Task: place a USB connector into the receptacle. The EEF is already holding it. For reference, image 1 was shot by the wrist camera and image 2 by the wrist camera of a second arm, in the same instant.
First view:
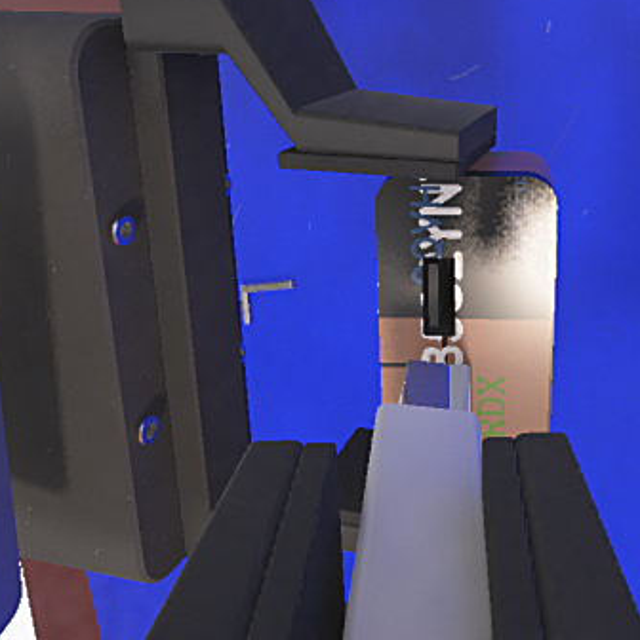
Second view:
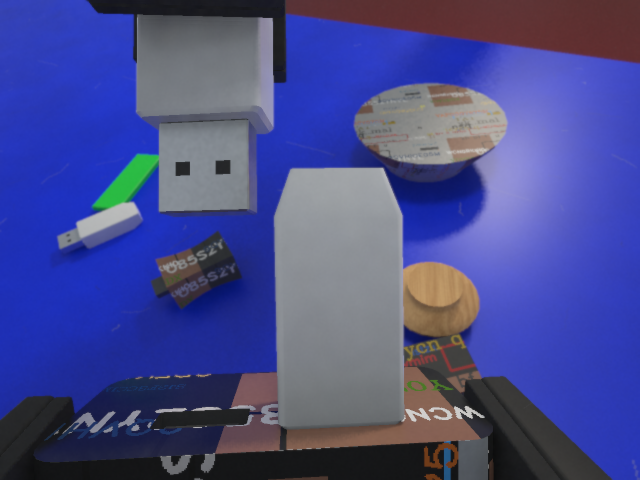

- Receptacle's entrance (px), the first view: (439, 297)
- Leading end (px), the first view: (421, 409)
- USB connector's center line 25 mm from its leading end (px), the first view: (412, 584)
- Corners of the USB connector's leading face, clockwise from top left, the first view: (407, 358), (449, 362), (434, 458), (394, 454)
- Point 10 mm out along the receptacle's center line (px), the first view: (431, 328)
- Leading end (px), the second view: (209, 214)
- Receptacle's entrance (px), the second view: (202, 418)
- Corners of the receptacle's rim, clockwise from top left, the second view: (161, 412), (250, 408), (246, 424), (148, 429)
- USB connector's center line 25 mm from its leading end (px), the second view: (209, 32)
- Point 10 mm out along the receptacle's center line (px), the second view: (200, 344)
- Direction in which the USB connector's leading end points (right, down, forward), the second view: [0.02, 1.00, -0.06]
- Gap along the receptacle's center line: 27 mm
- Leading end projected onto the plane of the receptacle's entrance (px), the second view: (214, 415)
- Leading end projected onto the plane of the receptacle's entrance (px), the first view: (443, 306)
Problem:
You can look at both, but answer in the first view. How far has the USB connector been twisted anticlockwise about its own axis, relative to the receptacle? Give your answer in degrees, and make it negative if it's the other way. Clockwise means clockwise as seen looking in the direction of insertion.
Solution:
-9
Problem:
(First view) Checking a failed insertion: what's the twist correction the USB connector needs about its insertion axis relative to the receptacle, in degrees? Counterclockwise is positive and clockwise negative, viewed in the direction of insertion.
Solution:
9°
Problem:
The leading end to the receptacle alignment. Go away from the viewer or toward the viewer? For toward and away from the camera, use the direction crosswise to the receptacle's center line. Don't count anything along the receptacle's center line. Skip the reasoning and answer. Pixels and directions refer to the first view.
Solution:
Toward
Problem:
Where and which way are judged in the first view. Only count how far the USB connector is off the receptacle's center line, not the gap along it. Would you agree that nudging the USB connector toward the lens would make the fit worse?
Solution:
No
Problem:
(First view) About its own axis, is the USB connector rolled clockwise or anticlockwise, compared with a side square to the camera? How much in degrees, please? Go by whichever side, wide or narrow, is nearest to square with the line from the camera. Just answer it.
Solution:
Clockwise, 5°
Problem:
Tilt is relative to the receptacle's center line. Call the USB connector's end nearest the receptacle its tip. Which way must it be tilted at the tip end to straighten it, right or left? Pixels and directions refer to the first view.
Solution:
right
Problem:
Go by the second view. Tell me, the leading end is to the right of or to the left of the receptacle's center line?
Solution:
Right
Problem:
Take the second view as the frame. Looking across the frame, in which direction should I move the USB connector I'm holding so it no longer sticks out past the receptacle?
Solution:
To the left.
